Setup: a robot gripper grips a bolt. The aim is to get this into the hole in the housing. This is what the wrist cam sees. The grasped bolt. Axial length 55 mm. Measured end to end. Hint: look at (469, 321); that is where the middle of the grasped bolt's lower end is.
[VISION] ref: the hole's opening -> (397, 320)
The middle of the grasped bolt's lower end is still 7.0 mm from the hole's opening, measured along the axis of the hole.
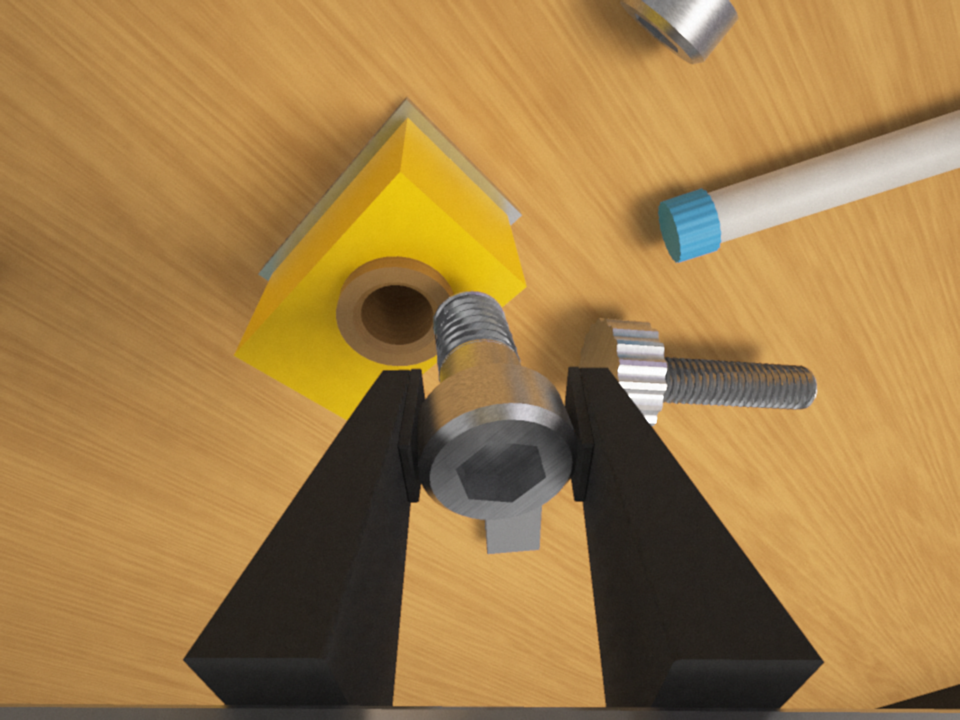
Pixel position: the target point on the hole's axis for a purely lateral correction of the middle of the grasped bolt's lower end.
(395, 334)
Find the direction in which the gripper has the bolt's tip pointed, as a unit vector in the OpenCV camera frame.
[-0.13, -0.58, 0.81]
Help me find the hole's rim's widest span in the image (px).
74 px
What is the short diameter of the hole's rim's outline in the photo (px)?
60 px
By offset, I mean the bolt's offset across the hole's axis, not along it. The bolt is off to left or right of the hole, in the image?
Right
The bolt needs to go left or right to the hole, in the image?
Left
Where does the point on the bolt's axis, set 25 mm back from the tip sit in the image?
(481, 376)
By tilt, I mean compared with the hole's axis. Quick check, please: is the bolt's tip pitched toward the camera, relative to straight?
No
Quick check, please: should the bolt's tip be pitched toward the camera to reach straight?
Yes
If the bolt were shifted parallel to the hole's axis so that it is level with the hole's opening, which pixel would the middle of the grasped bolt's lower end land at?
(467, 307)
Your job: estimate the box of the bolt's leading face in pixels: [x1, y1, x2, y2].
[436, 291, 501, 348]
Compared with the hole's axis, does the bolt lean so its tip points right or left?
Left
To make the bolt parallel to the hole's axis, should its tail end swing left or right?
Left
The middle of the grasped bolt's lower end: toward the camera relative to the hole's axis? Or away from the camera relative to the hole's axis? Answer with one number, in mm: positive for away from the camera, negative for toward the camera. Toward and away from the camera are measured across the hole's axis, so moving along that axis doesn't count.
-4.6
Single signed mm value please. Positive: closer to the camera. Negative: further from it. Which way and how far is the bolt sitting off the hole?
4.6
